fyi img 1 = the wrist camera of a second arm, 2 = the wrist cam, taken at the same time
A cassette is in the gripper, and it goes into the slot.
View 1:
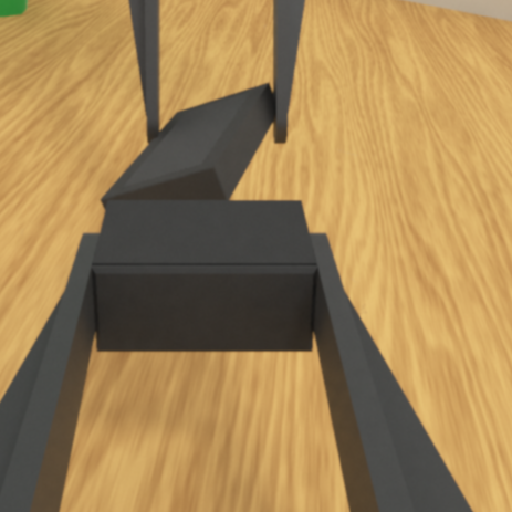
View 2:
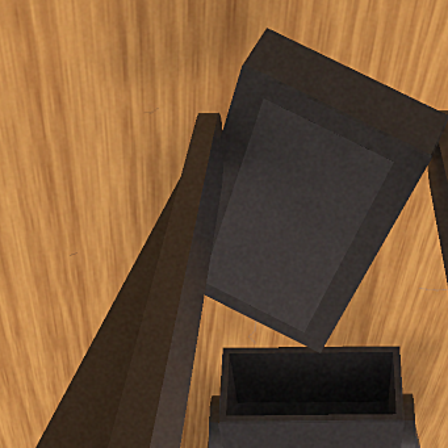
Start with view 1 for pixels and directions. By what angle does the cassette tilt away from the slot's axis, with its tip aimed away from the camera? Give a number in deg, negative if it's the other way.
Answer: 2
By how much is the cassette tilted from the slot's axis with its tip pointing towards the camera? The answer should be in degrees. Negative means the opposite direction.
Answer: -2
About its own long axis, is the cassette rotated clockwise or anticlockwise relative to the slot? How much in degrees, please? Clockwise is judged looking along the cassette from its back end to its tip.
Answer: Clockwise, 22 degrees
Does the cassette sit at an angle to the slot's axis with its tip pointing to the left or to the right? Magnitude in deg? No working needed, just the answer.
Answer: Left, 15 degrees
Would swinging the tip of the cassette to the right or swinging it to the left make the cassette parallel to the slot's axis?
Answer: Right
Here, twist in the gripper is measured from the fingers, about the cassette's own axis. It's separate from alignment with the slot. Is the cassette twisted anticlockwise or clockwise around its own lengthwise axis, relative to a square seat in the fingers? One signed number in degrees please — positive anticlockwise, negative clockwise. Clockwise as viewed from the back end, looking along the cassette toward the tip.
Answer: -23
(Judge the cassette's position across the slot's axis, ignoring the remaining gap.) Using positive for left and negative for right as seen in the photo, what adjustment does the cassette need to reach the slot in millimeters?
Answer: -10.1 mm
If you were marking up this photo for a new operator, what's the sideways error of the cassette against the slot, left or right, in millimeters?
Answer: Left, 10.1 mm
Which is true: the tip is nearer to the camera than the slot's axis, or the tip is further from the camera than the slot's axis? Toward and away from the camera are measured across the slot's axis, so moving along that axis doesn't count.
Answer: Further
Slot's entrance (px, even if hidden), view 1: [204, 237]
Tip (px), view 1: [162, 200]
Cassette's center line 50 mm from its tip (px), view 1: [212, 131]
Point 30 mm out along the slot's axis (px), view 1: [204, 182]
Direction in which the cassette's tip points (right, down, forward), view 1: [-0.25, 0.43, -0.87]
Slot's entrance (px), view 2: [311, 383]
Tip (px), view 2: [257, 299]
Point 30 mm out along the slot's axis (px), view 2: [308, 319]
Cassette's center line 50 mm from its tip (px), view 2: [317, 161]
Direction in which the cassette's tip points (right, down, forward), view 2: [-0.25, 0.62, 0.75]
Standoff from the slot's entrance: 29.7 mm
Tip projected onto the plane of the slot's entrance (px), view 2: [265, 363]
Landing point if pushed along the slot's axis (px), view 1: [156, 257]
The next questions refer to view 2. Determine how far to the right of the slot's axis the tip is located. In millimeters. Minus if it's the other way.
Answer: -10.0
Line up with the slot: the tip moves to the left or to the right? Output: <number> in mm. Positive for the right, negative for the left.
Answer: 10.0
